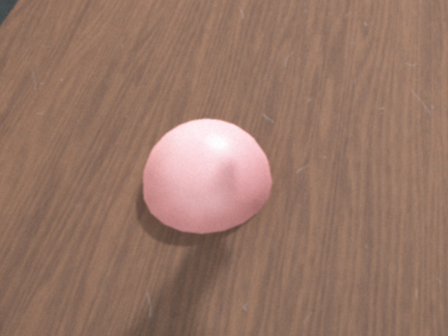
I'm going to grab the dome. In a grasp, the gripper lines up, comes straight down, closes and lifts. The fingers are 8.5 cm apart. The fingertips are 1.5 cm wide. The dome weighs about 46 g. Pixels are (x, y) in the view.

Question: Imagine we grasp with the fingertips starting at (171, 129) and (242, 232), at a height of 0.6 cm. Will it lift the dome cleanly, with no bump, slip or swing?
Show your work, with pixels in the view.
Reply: Way in: clear.
The fingers overlap it by 2.7 cm from their tips.
Width at the pads: 6.4 cm
Once gripped, the pads press on it about 15° from head-on.
Weight: about 46 g
Center of mass: (204, 166), 0.1 cm horizontally from the middle of where it's gripped
The pads can hold that.
Answer: Yes.
